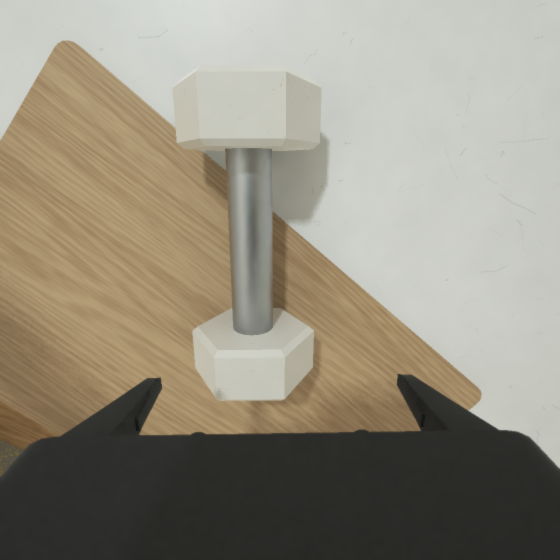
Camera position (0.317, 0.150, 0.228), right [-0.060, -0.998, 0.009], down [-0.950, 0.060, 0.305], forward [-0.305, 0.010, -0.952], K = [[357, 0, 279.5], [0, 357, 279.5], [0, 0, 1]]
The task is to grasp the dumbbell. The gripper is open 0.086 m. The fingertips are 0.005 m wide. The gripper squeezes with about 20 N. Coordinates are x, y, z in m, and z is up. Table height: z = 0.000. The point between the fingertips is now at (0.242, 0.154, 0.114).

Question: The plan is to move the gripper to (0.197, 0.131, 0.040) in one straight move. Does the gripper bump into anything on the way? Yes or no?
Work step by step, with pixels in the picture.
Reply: Path of the gripper's tip: (279, 380) to (321, 372)
Height above the table: 0.114 m to 0.040 m
After 0.063 m, a finger hits the dumbbell at (231, 379).
Answer: Yes

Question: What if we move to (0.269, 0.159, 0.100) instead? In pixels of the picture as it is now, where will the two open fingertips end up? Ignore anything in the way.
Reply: (149, 301) and (375, 298)

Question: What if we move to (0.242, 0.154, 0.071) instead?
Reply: (189, 330) and (367, 327)

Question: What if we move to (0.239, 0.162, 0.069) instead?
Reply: (176, 335) and (351, 333)

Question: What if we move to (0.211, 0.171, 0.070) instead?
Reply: (165, 386) and (333, 384)

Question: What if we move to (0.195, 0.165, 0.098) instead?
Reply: (164, 452) and (355, 449)

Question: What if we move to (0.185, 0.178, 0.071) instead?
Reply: (158, 431) and (321, 428)

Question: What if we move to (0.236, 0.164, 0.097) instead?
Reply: (153, 373) and (359, 370)
